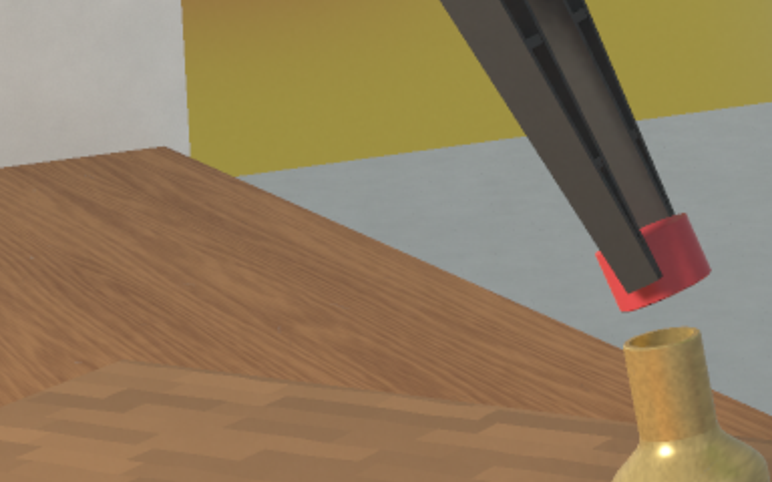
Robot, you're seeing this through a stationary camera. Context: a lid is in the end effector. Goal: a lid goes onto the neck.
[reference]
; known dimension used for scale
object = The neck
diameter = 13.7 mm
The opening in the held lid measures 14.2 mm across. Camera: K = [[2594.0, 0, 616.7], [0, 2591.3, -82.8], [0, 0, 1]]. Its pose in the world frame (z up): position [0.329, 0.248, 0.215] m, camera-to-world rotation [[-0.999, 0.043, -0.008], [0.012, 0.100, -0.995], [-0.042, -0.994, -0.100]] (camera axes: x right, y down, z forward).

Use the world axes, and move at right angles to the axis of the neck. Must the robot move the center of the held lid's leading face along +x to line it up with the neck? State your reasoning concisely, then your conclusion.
Move right ≈ -2.3 mm, along [-0.99, -0.02, 0.14]
Move farther from the camera ≈ -8.1 mm, along [0.01, -1.00, -0.04]
x: -2.3 × -0.99 + -8.1 × 0.01 = 2.2 mm
Answer: Yes
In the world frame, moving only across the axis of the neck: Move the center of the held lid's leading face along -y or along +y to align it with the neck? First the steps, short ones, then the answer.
Move right ≈ -2.3 mm, along [-0.99, -0.02, 0.14]
Move farther from the camera ≈ -8.1 mm, along [0.01, -1.00, -0.04]
y: -2.3 × -0.02 + -8.1 × -1.0 = 8.1 mm
Answer: +y
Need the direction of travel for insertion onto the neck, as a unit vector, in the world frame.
[-0.14, 0.04, -0.99]
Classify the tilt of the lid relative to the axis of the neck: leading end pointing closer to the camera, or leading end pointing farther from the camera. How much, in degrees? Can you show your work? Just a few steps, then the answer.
Leading end at (666, 291)
10 mm back along its center line: (643, 239)
If it were straight, that would be at (656, 236)
The difference has a component of 0.9 px farther from the camera
At about 1.06 px/mm, that's 0.9 / 1.06 = 0.8 mm
Its tail end leans asin(0.8 / 10) = 5° that way, so its leading end points closer to the camera
Answer: Closer, 5°
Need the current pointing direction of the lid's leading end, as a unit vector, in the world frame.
[-0.37, 0.11, -0.92]
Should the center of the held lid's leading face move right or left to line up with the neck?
Left
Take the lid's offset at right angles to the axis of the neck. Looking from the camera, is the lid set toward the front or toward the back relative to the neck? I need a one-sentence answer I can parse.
It is set toward the back.
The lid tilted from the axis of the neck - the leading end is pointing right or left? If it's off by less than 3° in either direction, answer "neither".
Right
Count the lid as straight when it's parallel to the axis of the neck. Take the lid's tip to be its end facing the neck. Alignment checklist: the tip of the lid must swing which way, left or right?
left
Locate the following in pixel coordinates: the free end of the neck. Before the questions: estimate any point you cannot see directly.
(661, 337)
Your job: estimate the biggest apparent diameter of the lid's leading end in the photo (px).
100 px
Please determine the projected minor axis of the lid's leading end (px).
12 px
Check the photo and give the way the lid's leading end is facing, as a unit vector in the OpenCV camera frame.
[0.41, 0.91, -0.02]
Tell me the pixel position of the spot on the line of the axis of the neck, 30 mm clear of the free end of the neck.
(630, 168)
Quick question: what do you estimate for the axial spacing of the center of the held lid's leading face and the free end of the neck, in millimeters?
6.0 mm
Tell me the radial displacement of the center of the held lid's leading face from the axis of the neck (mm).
8.4 mm
